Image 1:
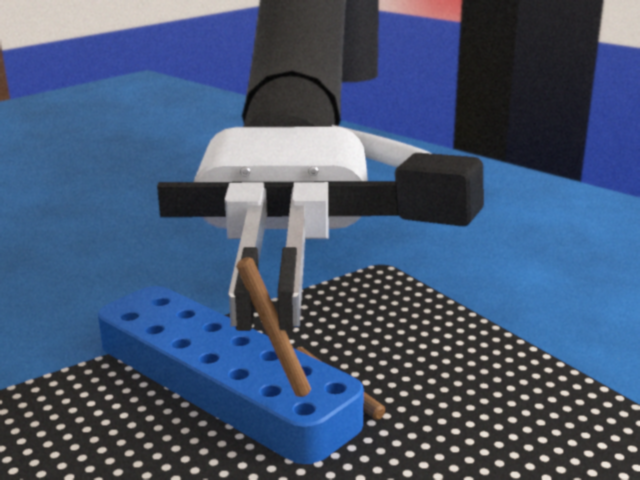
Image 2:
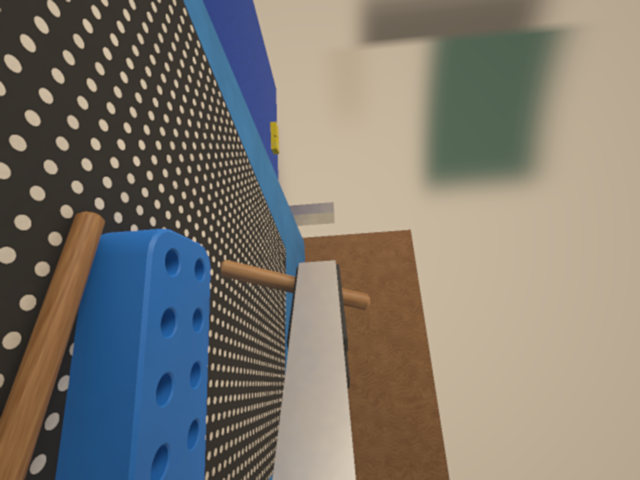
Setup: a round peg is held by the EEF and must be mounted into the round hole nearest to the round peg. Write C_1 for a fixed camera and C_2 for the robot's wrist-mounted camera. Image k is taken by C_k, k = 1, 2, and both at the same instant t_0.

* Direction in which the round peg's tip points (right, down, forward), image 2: [-0.96, -0.25, -0.10]
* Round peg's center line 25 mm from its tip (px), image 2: [281, 282]

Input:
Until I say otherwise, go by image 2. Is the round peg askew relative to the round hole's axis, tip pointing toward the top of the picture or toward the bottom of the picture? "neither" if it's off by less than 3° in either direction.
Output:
Up

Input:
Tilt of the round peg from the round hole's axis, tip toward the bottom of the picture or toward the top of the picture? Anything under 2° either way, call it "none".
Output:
Up
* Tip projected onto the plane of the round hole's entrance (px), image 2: [201, 268]
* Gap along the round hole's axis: 8.0 mm
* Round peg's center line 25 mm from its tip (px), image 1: [280, 342]
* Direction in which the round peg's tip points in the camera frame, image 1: [0.35, 0.86, 0.36]

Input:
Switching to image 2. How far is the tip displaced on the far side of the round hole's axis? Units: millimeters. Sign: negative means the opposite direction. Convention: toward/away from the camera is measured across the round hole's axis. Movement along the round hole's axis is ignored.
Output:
0.9
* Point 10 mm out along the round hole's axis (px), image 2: [225, 268]
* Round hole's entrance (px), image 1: [304, 408]
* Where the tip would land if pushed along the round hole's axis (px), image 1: [304, 409]
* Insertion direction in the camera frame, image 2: [-1.00, 0.07, 0.04]
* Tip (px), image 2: [220, 267]
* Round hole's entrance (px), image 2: [200, 270]

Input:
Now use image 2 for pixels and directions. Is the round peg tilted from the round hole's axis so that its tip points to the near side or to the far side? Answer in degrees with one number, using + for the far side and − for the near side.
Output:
-10
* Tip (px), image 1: [303, 393]
